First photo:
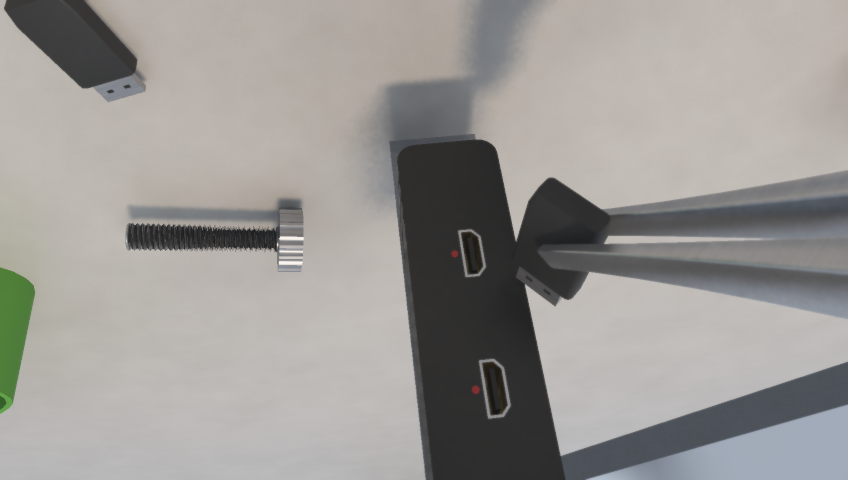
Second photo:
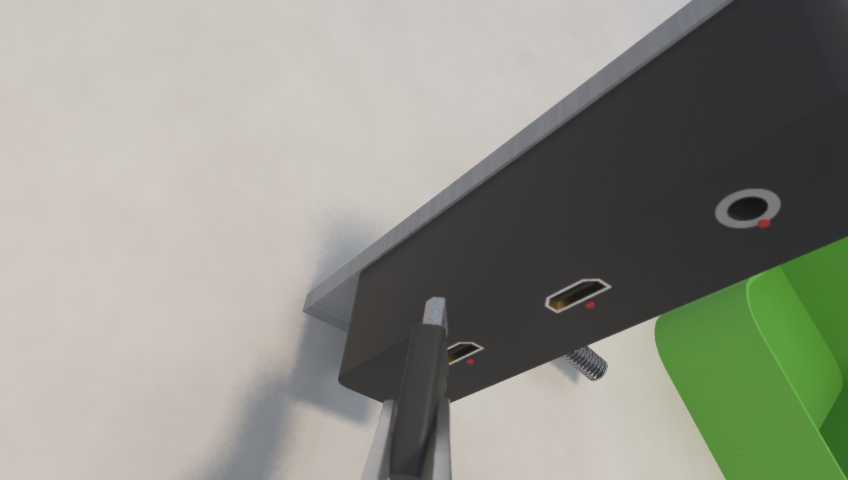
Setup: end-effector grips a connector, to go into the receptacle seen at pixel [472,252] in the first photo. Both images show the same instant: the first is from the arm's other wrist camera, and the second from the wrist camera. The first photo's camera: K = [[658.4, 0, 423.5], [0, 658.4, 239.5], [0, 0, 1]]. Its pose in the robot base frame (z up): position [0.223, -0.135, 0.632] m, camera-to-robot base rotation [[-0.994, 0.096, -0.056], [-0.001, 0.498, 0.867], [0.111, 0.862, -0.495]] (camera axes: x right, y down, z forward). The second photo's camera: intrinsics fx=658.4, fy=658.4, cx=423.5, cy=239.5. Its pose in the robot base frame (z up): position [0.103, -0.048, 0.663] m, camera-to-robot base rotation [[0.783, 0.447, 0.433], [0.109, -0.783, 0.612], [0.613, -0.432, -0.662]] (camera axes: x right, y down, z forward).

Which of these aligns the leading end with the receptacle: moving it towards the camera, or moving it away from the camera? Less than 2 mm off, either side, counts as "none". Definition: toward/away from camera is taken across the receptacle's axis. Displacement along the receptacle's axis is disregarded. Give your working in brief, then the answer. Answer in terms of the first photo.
The first photo: leading end at [539, 287], receptacle at [472, 252]
The second photo: leading end at [437, 312], receptacle at [455, 353]
Let g be the gap along the axis, d the offset away from the first photo's camera, and s the offset to the right in the first photo
s ≈ 21.3 mm
In the first photo it looks -7.3 mm out along the axis: 0.49 g + 0.87 d - 0.1 s = -7.3
In the second photo it looks -9.1 mm out along the axis: 0.88 g + 0.24 d - 0.41 s = -9.1
Solving: g = 1.4 mm, d = -6.7 mm
Answer: Away
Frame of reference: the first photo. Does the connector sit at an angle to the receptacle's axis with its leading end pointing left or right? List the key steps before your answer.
Leading end at [539, 287]
30 mm back along its center line: [562, 231]
If it were straight, that would be at [558, 234]
The difference has a component of 3.3 px right
At about 4.11 px/mm, that's 3.3 / 4.11 = 0.8 mm
Its tail end leans asin(0.8 / 30) = 2° that way, so its leading end points left
Answer: Left
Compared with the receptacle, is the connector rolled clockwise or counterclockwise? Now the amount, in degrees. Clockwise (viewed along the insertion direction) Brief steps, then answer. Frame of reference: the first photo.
Across its leading end, its midline runs from [520, 272] to [559, 301]
Matched to the receptacle, that would run from [535, 265] to [544, 309]
So it's rolled about 42° counterclockwise
Answer: 42° counterclockwise
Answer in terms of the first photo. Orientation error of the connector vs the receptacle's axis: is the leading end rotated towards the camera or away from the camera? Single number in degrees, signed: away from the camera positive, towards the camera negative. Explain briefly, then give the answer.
If it were straight, the connector would be seen about 28° from end-on
It's seen about 30° from end-on
Its tail end leans 30 - 28 = 2° away from the camera, so its leading end points towards the camera
Answer: -2
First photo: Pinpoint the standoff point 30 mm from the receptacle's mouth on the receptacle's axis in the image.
[479, 196]
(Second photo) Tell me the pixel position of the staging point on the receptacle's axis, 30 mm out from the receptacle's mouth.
[444, 465]
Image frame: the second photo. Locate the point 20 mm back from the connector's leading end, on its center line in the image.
[424, 389]
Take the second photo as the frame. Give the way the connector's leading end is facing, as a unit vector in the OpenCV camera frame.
[0.15, -0.77, 0.61]
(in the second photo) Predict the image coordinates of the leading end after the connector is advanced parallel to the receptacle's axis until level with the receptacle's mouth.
[437, 307]
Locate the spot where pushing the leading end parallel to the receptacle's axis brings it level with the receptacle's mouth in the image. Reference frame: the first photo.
[539, 289]
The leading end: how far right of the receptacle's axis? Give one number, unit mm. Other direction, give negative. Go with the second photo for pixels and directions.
-5.5
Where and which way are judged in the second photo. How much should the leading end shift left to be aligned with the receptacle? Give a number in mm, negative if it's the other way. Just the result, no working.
-5.5
